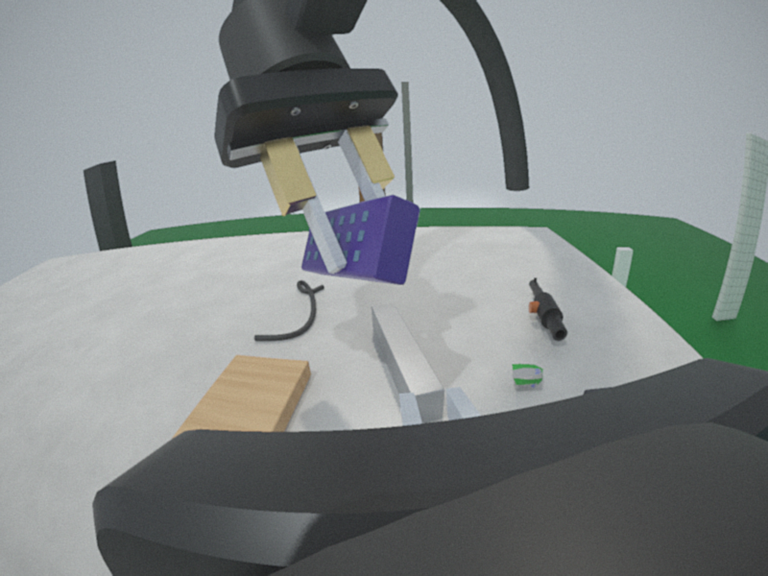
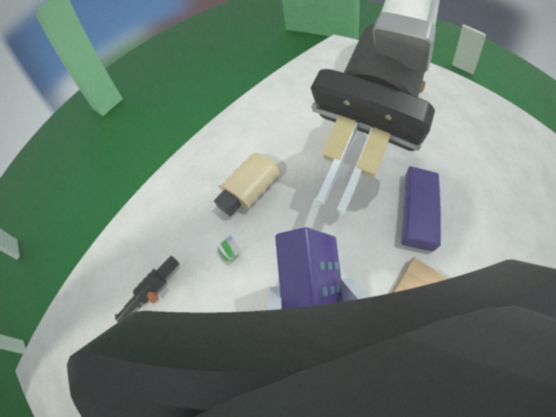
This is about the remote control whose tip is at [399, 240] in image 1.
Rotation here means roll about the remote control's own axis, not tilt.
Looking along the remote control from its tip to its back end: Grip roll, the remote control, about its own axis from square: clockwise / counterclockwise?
Clockwise

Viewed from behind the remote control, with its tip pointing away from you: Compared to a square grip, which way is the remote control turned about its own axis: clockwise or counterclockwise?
Counterclockwise

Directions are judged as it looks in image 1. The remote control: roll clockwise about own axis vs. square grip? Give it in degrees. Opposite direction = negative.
+31
